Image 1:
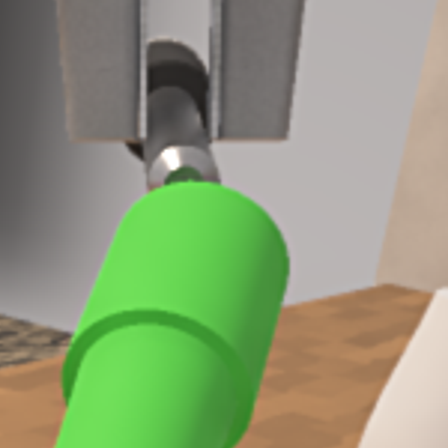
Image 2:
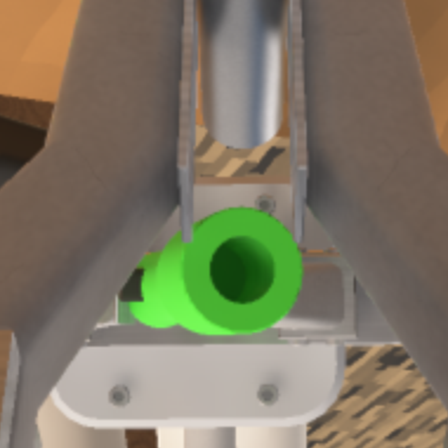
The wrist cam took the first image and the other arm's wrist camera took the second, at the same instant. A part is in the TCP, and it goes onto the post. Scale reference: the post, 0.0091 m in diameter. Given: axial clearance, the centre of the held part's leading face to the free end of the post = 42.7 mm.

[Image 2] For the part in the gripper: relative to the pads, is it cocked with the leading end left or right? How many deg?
15 degrees right
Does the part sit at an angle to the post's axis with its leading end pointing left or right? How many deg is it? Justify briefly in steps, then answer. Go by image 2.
Leading end at (242,269)
50 mm back along its center line: (182,284)
If it were straight, that would be at (242,382)
The difference has a component of 60.7 px left
At about 5.66 px/mm, that's 60.7 / 5.66 = 10.7 mm
Its tail end leans asin(10.7 / 50) = 12° that way, so its leading end points right
=> 12 degrees right
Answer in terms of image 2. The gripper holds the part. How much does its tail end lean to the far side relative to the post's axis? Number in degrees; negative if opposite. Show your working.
Leading end at (242,269)
50 mm back along its center line: (182,284)
If it were straight, that would be at (242,382)
The difference has a component of 90.3 px to the far side
At about 5.44 px/mm, that's 90.3 / 5.44 = 16.6 mm
Its tail end leans asin(16.6 / 50) = 19° that way, so its leading end points to the near side
=> 19
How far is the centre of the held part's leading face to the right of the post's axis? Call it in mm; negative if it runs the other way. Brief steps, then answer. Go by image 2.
Leading end at (242,269), post at (242,121)
Gap along the axis ≈ 42.7 mm
Pushed straight on, it lands at (242,121)
Its miss has a component of 0.0 px left
Scale that way ≈ 8.76 px/mm
Offset = 0.0 / 8.76 = 0.0 mm
=> 0.0
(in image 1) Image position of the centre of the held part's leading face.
(201,261)
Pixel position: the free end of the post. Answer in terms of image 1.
(184,186)
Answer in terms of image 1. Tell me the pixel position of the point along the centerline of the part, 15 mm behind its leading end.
(172,346)
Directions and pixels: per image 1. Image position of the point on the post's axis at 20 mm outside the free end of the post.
(191,218)
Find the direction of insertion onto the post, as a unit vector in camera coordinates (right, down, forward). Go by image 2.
[0.00, -0.54, -0.84]
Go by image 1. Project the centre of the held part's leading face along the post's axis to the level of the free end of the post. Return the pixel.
(184,186)
